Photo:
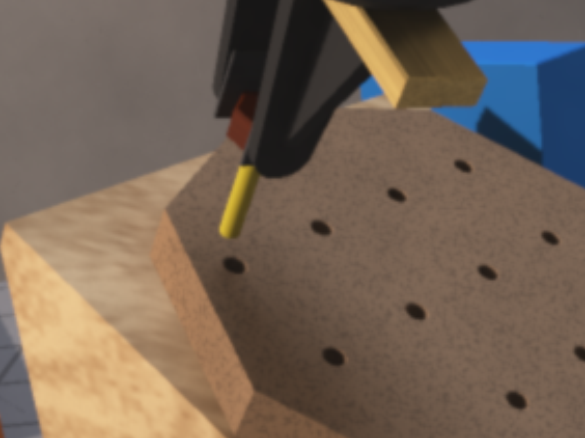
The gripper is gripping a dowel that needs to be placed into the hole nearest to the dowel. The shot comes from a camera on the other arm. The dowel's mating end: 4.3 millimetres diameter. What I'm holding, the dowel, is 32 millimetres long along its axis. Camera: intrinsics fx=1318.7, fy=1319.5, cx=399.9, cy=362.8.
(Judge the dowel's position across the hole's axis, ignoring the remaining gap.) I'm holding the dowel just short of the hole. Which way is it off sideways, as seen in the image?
Left.
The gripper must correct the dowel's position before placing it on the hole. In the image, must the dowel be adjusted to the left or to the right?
To the right
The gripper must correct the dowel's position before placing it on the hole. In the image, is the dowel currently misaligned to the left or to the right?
To the left
